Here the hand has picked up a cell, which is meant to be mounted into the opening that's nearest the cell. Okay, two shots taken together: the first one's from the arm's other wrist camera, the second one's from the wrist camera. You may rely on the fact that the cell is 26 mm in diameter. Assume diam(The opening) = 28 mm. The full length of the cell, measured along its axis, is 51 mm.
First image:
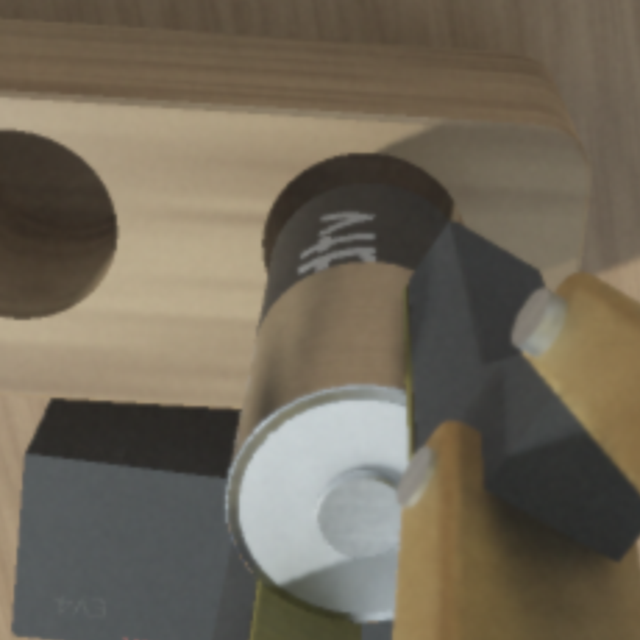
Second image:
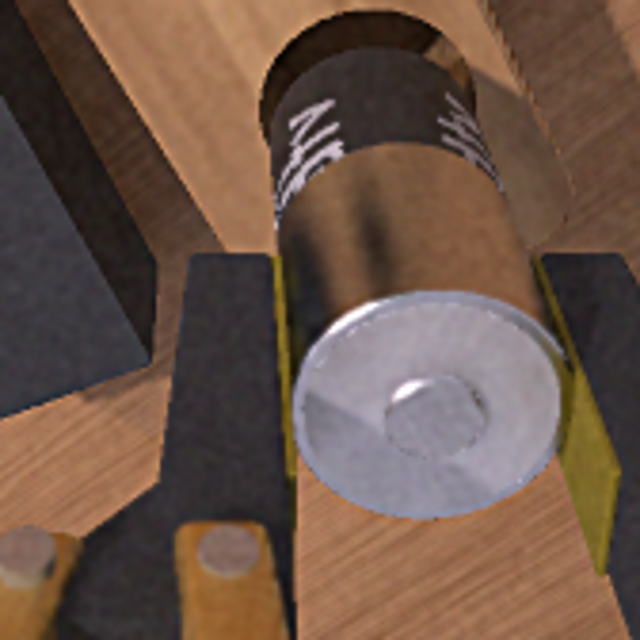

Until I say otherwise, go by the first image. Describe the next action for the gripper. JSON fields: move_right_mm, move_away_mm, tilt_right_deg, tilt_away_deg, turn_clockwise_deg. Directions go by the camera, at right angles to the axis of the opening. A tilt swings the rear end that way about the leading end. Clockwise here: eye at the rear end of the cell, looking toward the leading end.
{"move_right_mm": -0.7, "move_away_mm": -0.4, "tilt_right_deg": 0, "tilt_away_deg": 0, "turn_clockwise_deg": 0}
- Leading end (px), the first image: (368, 273)
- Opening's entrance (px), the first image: (364, 248)
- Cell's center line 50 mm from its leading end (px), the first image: (363, 509)
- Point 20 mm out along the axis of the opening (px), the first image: (362, 318)
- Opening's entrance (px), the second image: (367, 108)
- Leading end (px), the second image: (372, 140)
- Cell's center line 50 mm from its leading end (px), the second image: (431, 412)
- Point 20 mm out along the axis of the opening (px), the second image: (385, 190)
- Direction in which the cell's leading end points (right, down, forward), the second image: [0.00, -0.39, 0.92]
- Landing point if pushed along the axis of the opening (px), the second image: (367, 113)
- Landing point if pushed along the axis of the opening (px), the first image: (369, 251)
